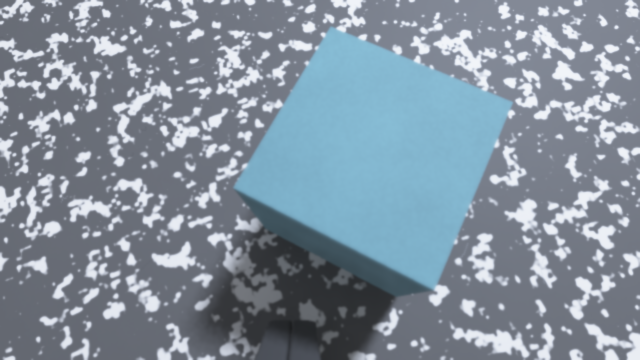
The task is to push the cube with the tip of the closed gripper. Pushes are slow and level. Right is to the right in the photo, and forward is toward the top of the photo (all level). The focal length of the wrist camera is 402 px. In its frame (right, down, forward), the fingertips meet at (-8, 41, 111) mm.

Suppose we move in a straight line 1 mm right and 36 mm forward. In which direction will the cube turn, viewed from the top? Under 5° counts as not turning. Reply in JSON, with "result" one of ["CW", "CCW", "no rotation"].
{"result": "CW"}

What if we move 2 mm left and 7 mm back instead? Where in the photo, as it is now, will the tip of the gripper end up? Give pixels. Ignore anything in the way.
(285, 354)

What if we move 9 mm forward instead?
(293, 294)
